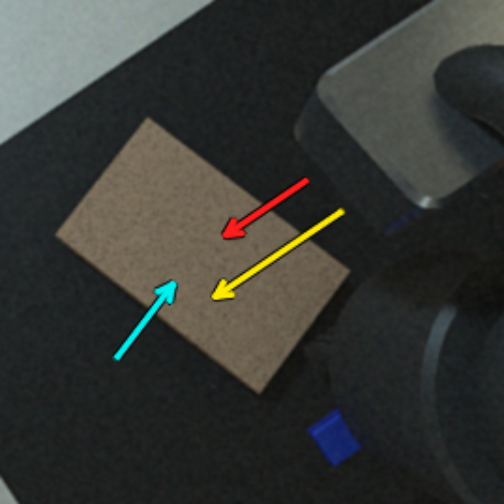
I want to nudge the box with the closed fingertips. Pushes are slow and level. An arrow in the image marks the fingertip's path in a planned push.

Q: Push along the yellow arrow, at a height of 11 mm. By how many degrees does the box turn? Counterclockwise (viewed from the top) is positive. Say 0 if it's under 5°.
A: -35
